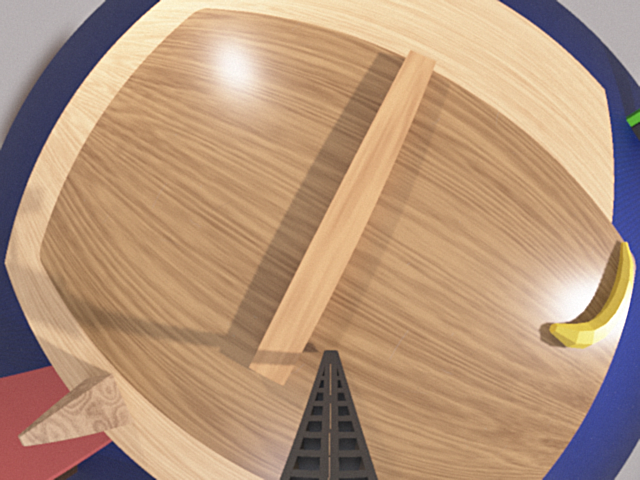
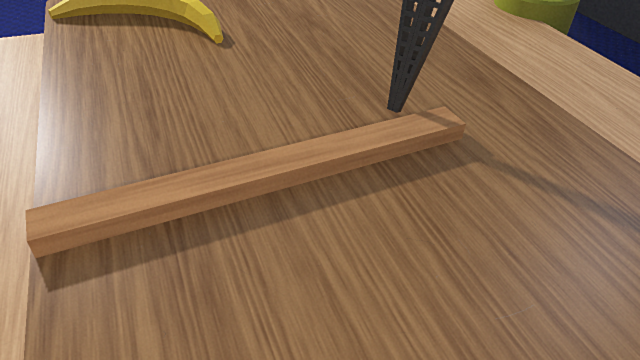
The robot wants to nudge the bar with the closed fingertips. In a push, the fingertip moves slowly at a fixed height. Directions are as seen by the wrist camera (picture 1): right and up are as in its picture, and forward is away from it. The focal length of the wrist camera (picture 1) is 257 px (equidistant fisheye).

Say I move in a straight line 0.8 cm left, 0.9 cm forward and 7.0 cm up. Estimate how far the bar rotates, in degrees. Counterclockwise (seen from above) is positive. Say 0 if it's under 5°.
-11

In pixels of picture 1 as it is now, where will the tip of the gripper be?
[318, 243]
